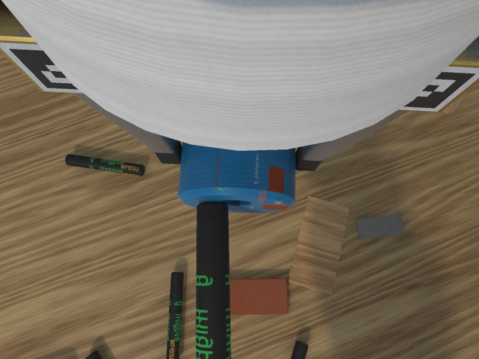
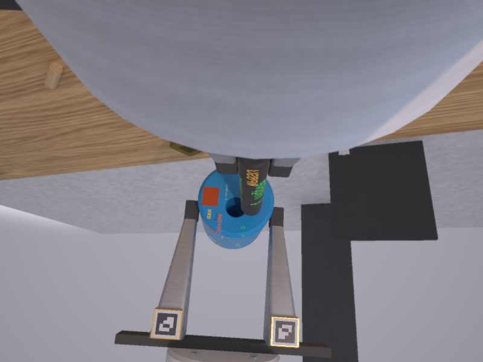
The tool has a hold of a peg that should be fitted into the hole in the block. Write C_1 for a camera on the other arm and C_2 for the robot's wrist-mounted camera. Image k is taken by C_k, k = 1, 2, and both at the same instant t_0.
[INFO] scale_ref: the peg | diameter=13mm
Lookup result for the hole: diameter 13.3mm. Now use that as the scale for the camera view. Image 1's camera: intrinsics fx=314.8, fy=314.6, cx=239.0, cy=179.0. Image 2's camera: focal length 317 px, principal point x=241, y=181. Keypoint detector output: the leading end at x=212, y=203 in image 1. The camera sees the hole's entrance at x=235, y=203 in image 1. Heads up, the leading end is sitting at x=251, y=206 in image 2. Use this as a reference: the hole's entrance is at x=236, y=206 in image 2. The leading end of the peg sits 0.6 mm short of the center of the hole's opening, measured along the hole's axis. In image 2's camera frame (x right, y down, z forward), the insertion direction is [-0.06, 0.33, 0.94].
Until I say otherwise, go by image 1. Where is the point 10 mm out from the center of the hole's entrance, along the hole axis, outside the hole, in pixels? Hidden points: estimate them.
x=234, y=227
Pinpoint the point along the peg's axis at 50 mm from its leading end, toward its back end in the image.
x=213, y=335
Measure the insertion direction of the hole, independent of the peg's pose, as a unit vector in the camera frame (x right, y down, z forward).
[0.05, -0.97, 0.24]
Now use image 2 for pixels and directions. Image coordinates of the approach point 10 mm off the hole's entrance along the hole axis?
x=236, y=202
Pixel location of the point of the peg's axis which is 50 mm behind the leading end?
x=252, y=181
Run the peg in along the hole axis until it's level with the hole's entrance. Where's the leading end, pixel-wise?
x=251, y=206
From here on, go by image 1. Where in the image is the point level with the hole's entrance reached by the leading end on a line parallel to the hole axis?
x=212, y=202
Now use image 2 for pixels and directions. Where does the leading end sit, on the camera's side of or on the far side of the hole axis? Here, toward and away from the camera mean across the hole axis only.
far side
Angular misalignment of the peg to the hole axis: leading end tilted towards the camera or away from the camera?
away
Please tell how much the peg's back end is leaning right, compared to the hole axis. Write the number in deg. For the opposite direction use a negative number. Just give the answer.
-4
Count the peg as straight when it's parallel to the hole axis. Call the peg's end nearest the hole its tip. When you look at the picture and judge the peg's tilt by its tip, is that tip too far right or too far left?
The tip is too far right.
